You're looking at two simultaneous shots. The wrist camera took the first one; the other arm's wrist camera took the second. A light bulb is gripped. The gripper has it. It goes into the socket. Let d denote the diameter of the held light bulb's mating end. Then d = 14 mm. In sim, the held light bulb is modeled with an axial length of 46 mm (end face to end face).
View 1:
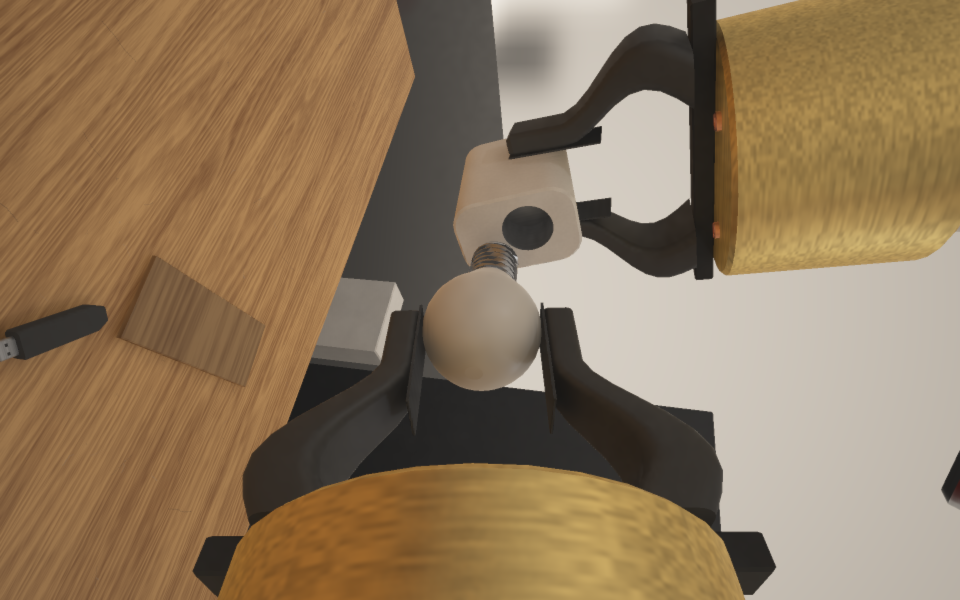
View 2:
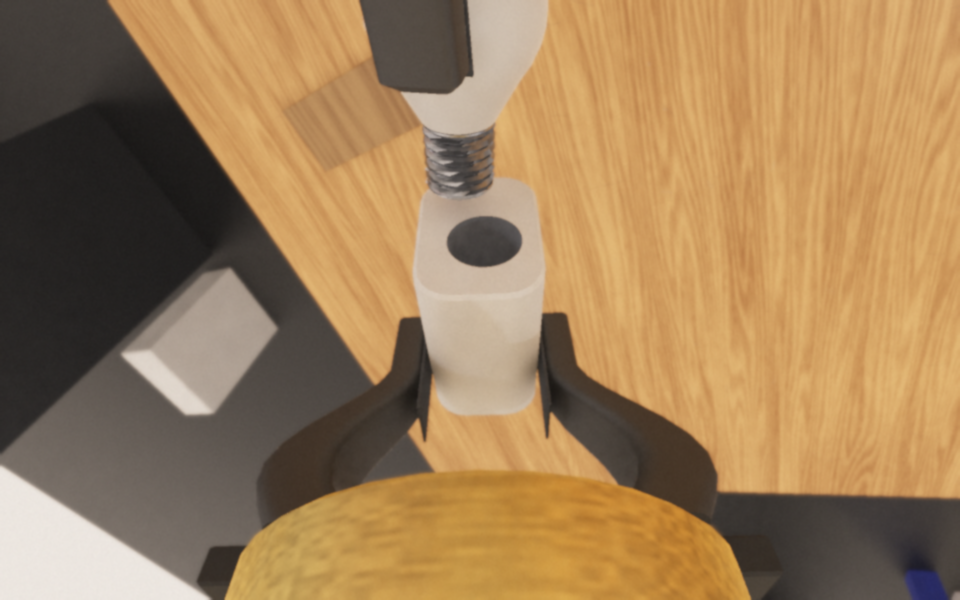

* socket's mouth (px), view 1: (527, 228)
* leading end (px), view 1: (495, 260)
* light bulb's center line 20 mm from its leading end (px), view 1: (487, 302)
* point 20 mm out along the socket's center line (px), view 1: (528, 268)
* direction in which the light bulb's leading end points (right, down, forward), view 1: [0.13, -0.61, 0.78]
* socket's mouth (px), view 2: (484, 240)
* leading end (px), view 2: (460, 182)
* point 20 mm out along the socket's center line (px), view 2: (480, 151)
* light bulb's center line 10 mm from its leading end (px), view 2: (459, 136)
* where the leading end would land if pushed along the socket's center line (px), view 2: (462, 206)
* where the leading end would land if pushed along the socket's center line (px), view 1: (496, 248)

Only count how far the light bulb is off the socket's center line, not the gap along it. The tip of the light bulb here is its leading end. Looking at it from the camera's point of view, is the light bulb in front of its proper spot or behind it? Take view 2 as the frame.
behind

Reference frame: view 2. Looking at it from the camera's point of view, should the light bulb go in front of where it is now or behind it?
front

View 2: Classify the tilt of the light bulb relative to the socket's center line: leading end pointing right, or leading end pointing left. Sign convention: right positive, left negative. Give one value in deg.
-3

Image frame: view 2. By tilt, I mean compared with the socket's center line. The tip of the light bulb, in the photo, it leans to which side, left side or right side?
left

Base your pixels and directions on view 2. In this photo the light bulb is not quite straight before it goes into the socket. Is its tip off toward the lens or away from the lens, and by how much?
Toward the lens, 3°

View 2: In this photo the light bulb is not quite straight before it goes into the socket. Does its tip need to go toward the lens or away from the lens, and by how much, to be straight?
Away from the lens, 3°

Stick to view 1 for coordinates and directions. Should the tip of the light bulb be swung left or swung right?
It should be swung left.

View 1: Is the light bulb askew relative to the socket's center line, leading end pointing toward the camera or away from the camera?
away
